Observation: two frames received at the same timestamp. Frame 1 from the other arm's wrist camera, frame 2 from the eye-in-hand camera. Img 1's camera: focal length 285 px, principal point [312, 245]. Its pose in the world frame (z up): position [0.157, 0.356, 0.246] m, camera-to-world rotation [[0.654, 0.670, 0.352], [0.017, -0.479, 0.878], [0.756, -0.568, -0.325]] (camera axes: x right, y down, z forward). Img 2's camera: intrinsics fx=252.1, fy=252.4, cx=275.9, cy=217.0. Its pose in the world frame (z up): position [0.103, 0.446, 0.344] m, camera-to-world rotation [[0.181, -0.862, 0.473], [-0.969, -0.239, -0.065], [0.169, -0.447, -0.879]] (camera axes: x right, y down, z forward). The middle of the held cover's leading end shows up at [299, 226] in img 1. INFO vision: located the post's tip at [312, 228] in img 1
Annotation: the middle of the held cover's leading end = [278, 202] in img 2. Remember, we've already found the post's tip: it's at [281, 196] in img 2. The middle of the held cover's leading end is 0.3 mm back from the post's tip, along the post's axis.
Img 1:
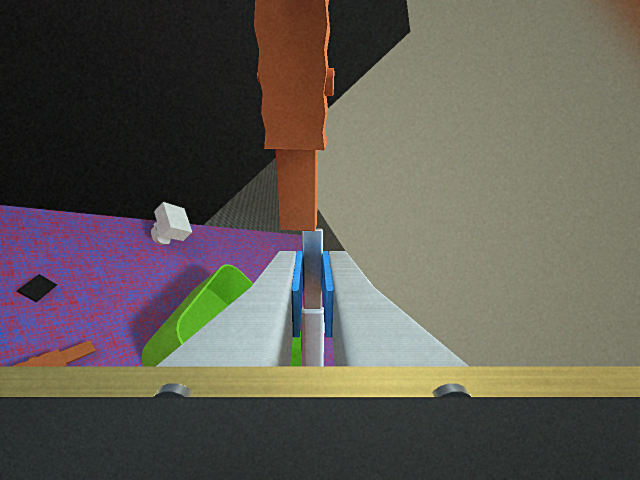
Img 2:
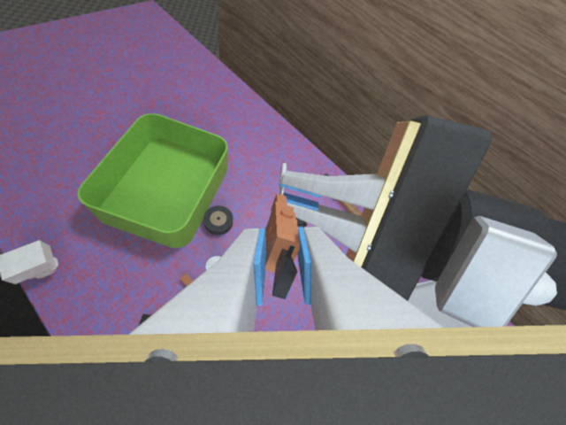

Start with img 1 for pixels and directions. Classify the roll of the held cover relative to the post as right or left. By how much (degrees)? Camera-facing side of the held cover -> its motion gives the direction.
Left, 6.2°
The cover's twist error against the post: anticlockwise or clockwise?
The twist error is clockwise.
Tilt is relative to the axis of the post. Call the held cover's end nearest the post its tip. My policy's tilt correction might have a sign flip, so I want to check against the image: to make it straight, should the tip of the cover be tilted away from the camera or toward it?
The tip should be tilted toward the camera.
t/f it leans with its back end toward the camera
true
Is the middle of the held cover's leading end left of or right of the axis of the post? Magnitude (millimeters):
Left, 4.1 mm
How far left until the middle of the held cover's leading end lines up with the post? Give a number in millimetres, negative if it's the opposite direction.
-4.1
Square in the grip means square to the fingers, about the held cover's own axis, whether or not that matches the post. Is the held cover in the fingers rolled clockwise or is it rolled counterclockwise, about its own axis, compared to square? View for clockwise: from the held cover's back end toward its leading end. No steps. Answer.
Clockwise
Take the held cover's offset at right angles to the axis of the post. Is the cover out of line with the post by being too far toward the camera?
No
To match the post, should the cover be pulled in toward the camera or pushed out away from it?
Pulled in
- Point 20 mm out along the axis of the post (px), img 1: [312, 162]
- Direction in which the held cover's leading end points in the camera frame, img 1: [0.00, 0.86, 0.52]
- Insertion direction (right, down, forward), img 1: [0.00, 0.88, 0.47]
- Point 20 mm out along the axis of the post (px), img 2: [280, 207]
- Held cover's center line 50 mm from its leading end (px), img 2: [281, 241]
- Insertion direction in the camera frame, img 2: [0.04, -0.36, 0.93]
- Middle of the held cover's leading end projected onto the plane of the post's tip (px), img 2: [278, 202]
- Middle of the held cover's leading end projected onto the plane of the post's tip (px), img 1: [299, 227]
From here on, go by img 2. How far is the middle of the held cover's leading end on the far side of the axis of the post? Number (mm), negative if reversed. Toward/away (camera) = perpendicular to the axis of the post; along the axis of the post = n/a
4.0
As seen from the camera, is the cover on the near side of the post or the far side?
far
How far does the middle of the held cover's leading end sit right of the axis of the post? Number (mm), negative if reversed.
-1.5
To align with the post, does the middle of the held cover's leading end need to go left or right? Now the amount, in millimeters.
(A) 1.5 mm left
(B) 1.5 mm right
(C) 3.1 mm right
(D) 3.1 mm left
B
